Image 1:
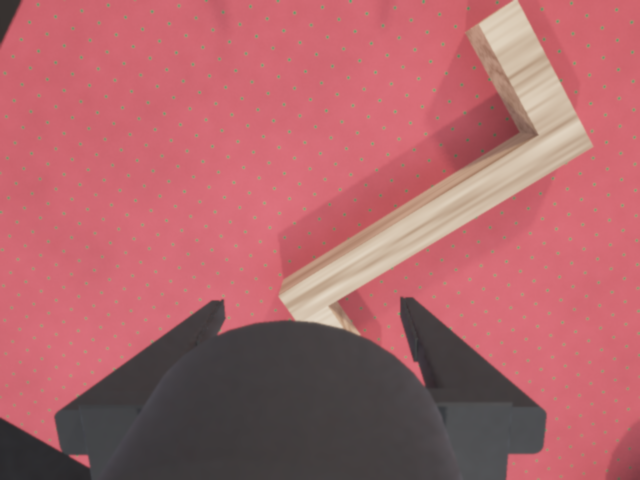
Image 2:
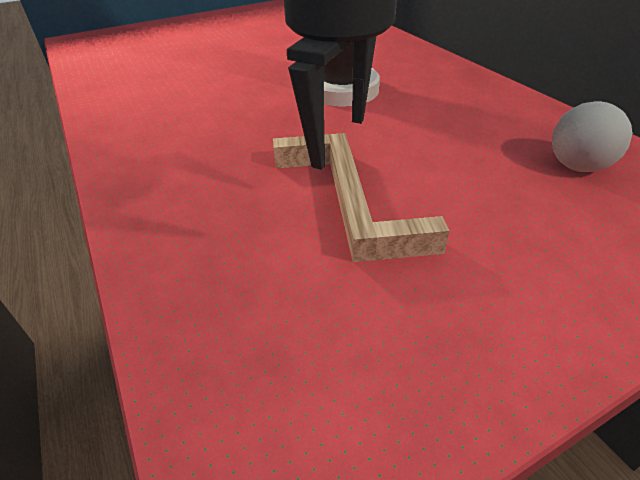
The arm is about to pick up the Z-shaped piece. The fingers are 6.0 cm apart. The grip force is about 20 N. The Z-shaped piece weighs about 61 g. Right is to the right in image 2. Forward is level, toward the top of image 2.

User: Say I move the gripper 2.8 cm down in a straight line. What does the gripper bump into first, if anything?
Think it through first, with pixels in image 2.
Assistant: Path of the gripper's tip: [339, 143] to [339, 178]
Height above the table: 8.5 cm to 5.7 cm
Nothing is in the way.
Answer: Nothing
